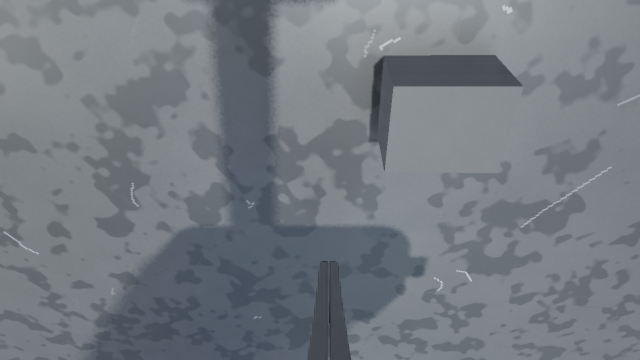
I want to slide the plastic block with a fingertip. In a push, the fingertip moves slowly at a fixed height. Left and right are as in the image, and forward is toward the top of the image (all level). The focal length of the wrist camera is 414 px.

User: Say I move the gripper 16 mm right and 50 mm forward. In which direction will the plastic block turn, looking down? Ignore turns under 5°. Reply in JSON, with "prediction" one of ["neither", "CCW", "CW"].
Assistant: {"prediction": "CW"}

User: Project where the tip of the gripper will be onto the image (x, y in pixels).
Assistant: [399, 126]

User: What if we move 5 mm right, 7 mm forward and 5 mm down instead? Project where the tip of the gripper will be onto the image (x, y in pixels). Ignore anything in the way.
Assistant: [344, 241]

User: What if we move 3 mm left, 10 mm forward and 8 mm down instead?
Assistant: [318, 225]
